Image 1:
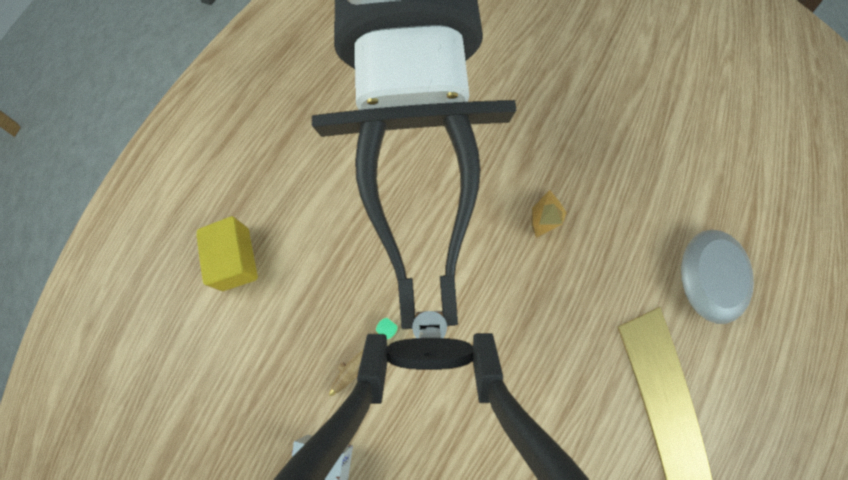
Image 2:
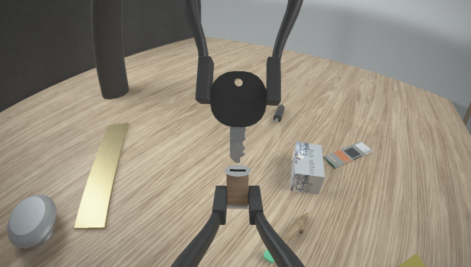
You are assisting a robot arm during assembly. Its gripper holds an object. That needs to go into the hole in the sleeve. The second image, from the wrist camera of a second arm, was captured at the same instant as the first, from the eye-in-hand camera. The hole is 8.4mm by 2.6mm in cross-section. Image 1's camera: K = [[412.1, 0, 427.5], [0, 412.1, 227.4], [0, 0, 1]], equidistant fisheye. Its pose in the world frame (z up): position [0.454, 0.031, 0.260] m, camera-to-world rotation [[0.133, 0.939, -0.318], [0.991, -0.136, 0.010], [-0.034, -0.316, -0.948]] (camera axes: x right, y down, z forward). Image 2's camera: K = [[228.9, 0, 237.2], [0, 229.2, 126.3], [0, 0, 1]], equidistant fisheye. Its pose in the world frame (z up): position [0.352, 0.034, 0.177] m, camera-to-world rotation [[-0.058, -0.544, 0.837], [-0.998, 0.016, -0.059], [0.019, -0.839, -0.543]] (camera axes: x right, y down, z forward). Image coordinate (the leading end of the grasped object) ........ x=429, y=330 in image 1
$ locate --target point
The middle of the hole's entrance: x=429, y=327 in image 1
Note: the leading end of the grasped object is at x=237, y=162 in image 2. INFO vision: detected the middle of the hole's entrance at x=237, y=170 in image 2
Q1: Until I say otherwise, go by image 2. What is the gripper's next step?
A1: Twist the object 2 degrees counterclockwise, as seen from its tail end. Then slide it straight in.
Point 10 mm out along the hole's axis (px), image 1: x=430, y=333
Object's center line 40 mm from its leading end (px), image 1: x=430, y=358
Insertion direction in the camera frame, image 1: [-0.01, 0.03, 1.00]
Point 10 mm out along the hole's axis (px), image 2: x=237, y=153
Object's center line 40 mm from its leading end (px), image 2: x=238, y=84
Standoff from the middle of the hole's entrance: 5.1 mm
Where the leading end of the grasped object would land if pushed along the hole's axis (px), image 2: x=237, y=170
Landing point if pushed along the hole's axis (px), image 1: x=429, y=327
